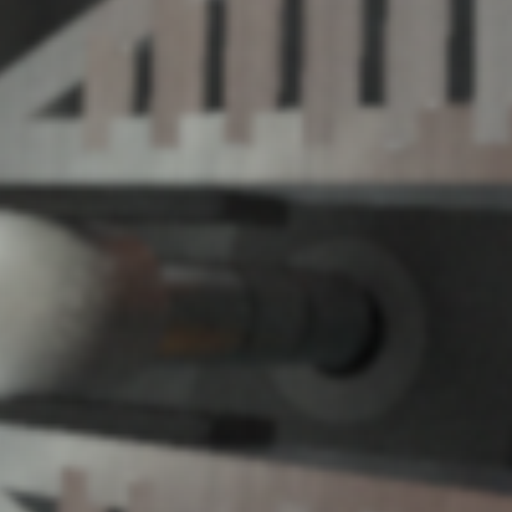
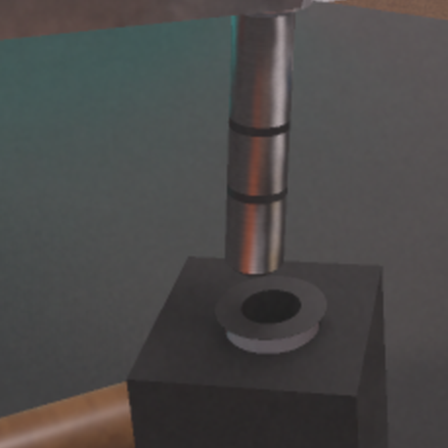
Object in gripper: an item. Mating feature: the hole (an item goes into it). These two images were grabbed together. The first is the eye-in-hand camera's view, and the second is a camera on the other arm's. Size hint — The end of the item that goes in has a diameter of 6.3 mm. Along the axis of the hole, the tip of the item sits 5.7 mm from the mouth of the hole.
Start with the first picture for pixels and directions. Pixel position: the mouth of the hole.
(342,330)
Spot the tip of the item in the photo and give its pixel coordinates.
(333,317)
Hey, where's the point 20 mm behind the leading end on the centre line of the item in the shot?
(184,311)
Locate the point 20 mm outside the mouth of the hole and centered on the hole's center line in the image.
(229,322)
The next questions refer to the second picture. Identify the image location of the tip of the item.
(254,266)
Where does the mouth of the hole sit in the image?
(271,306)
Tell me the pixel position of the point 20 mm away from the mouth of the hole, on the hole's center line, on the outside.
(258,141)
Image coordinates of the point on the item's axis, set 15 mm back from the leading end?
(258,138)
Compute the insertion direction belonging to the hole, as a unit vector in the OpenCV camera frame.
[0.07, 0.94, 0.34]
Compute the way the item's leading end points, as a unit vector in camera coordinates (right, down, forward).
[-0.04, 0.95, 0.32]
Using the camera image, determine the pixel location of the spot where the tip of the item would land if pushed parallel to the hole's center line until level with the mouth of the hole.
(257,311)
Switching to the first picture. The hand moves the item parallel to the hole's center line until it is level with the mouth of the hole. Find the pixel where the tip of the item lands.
(362,319)
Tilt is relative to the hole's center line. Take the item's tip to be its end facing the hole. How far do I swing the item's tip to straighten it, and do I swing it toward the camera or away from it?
6°, away from the camera
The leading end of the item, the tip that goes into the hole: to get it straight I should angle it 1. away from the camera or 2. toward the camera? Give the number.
1
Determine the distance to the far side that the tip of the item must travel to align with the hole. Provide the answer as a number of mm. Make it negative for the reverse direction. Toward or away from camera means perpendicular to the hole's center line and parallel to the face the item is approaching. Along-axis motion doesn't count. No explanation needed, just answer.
1.5
